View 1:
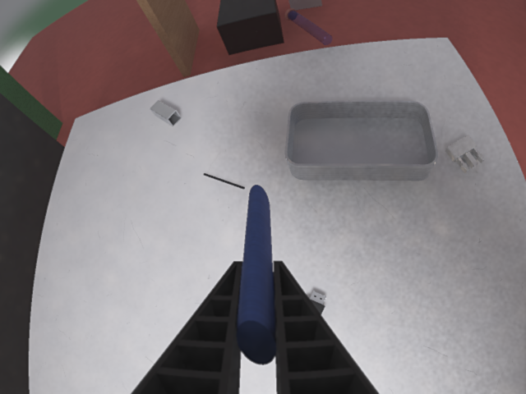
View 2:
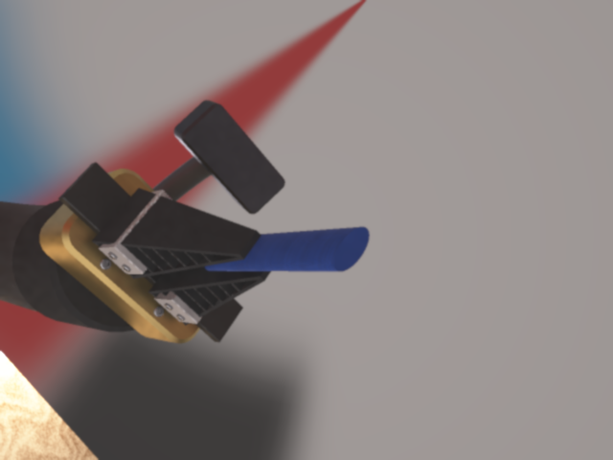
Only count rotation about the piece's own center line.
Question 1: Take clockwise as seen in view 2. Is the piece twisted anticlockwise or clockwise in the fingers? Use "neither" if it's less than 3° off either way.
clockwise
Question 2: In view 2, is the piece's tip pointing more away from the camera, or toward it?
toward
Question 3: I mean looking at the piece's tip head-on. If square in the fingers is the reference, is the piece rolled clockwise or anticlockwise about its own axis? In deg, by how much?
clockwise, 9°
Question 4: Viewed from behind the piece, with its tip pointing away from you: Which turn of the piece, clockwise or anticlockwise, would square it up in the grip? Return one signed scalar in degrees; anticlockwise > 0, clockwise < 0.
-9
